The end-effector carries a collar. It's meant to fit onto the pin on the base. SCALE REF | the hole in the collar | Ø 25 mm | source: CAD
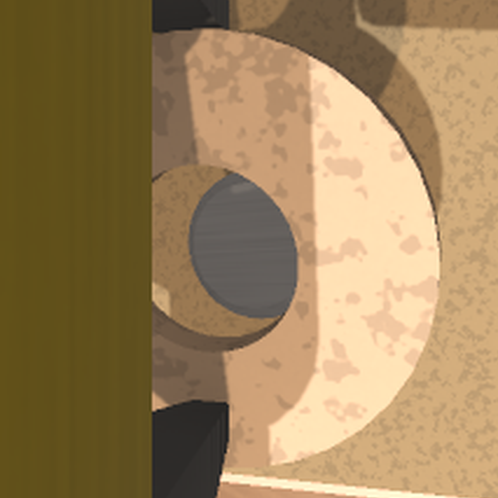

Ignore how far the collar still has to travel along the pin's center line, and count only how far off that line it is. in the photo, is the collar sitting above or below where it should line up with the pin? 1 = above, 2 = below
1
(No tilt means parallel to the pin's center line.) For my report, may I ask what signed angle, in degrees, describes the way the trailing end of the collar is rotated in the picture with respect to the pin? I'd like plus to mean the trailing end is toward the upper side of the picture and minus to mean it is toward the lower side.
-10°
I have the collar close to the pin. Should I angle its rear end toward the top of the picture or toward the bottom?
Top
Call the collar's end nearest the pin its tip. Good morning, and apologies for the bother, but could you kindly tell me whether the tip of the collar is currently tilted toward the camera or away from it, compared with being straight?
Away
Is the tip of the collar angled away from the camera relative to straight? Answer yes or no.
yes
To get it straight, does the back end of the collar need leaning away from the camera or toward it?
Away from the camera
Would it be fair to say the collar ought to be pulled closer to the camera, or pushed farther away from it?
pushed
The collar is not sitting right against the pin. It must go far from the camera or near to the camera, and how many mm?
Far from the camera, by 2 mm.
